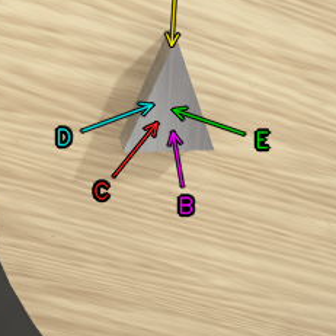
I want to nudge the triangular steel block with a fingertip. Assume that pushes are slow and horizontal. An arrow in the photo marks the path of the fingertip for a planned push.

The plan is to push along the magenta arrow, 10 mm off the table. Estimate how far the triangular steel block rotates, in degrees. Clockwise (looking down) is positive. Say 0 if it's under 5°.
0
